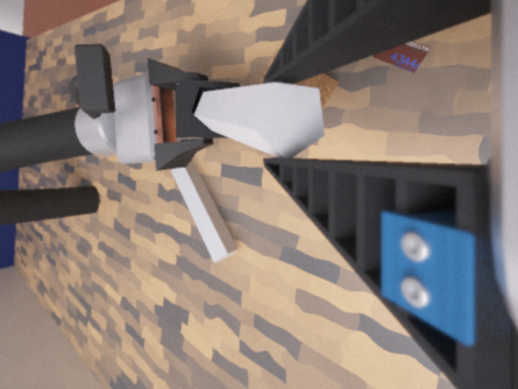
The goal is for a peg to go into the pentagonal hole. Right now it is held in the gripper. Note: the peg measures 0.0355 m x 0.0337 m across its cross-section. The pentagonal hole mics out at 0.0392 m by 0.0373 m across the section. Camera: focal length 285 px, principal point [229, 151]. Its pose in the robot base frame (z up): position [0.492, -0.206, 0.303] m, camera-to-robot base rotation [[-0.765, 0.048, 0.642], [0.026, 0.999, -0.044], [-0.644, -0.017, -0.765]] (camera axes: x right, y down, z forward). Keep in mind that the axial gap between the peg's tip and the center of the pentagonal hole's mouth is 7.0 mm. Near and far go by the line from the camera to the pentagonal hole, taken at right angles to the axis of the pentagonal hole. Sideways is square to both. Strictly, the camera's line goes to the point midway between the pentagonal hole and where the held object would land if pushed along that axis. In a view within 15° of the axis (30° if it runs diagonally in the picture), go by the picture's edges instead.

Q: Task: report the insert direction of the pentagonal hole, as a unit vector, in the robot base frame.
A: [0.84, -0.10, -0.54]
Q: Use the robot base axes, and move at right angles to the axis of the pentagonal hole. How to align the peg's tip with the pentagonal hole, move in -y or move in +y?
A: -y
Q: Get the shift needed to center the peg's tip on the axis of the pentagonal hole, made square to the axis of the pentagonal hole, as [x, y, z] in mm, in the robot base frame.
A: [-0.4, -4.9, 0.2]
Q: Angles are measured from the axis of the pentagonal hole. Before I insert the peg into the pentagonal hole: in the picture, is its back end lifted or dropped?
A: Dropped
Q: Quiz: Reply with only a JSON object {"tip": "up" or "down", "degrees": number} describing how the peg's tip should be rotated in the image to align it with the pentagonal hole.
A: {"tip": "down", "degrees": 6}
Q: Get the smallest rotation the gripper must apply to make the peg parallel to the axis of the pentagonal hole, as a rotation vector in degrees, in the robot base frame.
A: [4, 0, 6]
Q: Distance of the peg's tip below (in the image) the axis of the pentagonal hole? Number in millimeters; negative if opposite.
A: +4.6
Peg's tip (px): [213, 110]
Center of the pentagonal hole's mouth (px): [212, 105]
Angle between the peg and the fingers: 10 degrees
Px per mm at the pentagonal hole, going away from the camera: 1.0
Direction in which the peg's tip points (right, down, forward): [-0.30, -0.17, 0.94]
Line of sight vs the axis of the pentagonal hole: 15 degrees
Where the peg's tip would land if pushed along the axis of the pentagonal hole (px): [212, 110]
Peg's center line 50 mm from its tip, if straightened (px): [230, 104]
